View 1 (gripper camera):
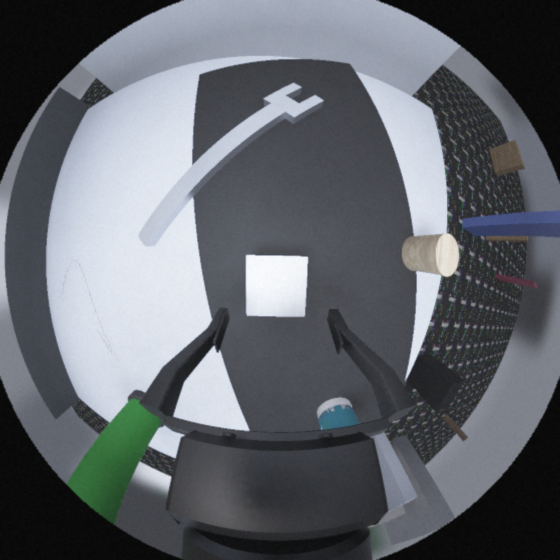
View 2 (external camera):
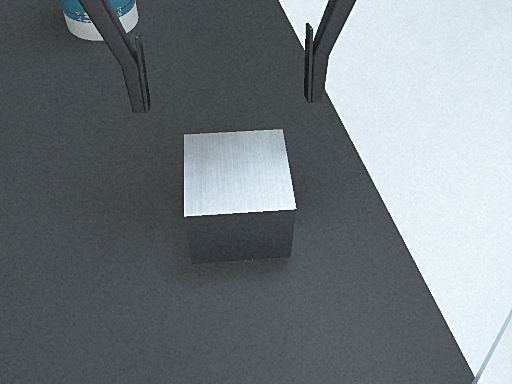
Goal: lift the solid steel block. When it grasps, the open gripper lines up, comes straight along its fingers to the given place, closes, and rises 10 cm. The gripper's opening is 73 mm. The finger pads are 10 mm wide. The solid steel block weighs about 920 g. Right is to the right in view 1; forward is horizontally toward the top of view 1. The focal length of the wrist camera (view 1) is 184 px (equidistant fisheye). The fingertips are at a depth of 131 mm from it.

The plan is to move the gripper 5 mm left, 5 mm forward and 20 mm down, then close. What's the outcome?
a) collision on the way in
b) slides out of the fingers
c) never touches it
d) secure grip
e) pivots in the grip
c

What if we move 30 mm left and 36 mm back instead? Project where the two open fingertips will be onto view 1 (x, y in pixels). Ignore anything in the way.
(199, 351) and (287, 357)

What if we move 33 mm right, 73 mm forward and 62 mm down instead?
(274, 224) and (343, 227)
